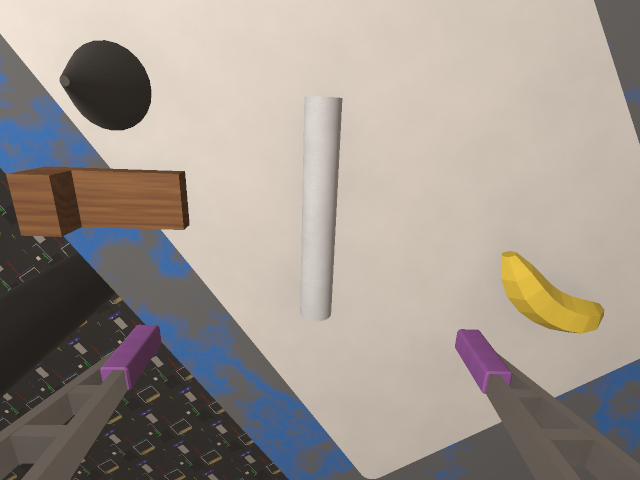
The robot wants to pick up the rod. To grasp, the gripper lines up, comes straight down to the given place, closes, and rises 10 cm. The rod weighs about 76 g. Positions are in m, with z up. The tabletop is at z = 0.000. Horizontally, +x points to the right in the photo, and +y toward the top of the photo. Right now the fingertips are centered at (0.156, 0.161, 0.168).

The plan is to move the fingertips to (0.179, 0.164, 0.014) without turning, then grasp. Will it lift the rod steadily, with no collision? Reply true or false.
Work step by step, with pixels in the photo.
Open fingertips: (275, 211) and (409, 213)
Their height above the table: 0.014 m
Way in: clear.
The fingers overlap it by 0.011 m from their tips.
Width at the pads: 0.025 m
Once gripped, the pads press on it about 10° from head-on.
Weight: about 76 g
Center of mass: (319, 216), 0.004 m horizontally from the middle of where it's gripped
The pads can hold that.
Answer: true
